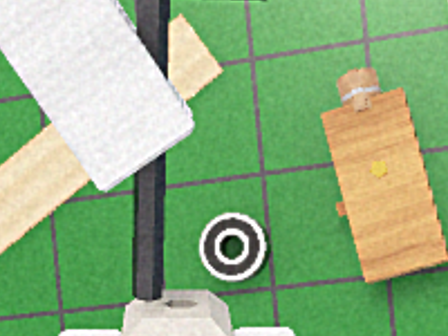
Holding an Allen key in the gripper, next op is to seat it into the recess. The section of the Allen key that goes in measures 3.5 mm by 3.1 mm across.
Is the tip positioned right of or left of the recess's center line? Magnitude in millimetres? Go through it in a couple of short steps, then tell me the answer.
Tip at x=147, y=298, recess at x=180, y=303
Gap along the axis ≈ 0.7 mm
Pushed straight in, it lands at x=147, y=304
Its miss has a component of 33.7 px left
Scale that way ≈ 8.9 px/mm
Offset = 33.7 / 8.9 = 3.8 mm
Answer: Left, 3.8 mm

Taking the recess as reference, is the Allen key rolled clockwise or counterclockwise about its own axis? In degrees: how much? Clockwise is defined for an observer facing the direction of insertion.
Hard to tell from this view: probably between 15° clockwise and 18° counterclockwise. A closer look or another angle would help.

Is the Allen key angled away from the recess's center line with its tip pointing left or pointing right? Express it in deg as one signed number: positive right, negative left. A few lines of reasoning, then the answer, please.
Tip at x=147, y=298
30 mm back along its center line: x=153, y=19
If it were straight, that would be at x=141, y=18
The difference has a component of 11.7 px right
At about 9.56 px/mm, that's 11.7 / 9.56 = 1.2 mm
Its tail end leans asin(1.2 / 30) = 2° that way, so its tip points left
Answer: -2
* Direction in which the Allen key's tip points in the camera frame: [-0.04, 0.95, 0.30]
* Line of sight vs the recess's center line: 76°
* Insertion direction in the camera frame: [0.00, 0.96, 0.30]
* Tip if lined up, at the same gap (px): x=180, y=297
